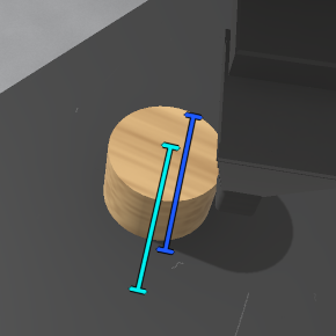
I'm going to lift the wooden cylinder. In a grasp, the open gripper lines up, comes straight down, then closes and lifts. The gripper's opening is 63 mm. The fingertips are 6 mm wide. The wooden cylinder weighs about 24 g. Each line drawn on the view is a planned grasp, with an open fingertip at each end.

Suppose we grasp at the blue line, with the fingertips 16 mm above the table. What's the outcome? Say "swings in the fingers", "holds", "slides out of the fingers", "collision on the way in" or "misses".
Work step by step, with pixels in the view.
Open fingertips: [165, 250] and [193, 116]
Way in: clear.
The fingers overlap it by 12 mm from their tips.
Width at the pads: 41 mm
Once gripped, the pads press on it about 10° from head-on.
Weight: about 24 g
Center of mass: [161, 173], 7 mm horizontally from the middle of where it's gripped
The pads can hold that.
Answer: holds
